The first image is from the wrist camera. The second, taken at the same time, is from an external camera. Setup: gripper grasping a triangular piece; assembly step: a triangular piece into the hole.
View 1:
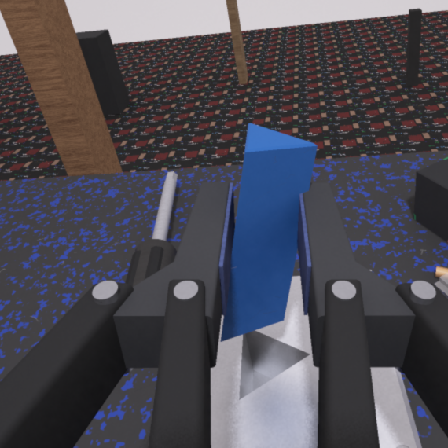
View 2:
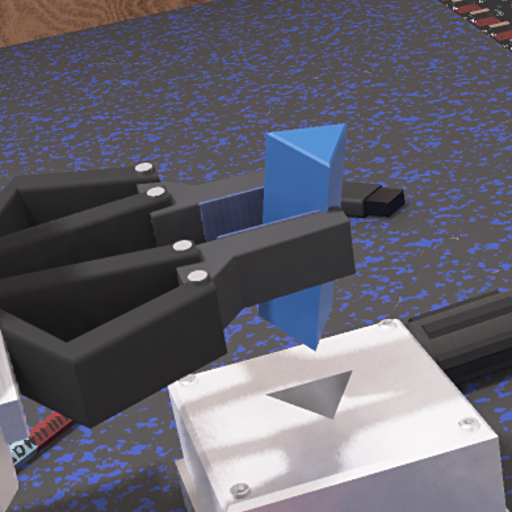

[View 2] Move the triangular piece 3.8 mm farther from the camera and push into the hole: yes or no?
No. That move goes the wrong way. Tilt the triangular piece's top 11° left and 13° farther from the camera, pivoting on its tip. Shift the triangular piece 3.8 mm closer to the camera. Then push it straight in.
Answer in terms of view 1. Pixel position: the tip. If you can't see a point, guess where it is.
(243, 317)
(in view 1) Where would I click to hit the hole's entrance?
(264, 357)
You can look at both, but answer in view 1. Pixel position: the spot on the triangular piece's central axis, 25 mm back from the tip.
(254, 248)
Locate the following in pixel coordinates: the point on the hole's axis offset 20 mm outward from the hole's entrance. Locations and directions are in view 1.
(256, 316)
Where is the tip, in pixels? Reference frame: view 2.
(302, 325)
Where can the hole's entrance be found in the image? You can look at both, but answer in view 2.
(316, 394)
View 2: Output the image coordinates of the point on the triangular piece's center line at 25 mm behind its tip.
(307, 250)
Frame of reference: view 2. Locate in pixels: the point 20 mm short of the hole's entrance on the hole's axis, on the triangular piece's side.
(305, 330)
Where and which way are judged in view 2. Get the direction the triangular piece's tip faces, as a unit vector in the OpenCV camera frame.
[-0.03, 0.78, 0.63]
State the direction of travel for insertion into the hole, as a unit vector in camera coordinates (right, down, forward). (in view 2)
[0.17, 0.88, 0.45]
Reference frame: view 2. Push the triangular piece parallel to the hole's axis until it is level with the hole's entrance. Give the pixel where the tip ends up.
(313, 388)
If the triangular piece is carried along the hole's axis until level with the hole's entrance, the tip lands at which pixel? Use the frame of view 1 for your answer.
(252, 358)
